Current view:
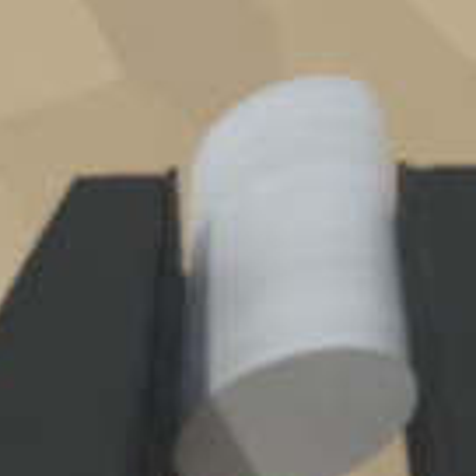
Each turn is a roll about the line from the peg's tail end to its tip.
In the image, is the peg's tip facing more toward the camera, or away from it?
Away
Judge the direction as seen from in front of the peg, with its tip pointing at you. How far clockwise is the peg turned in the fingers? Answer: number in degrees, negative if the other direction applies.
30
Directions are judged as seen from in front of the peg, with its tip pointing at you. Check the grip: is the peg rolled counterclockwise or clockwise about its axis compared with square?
Clockwise
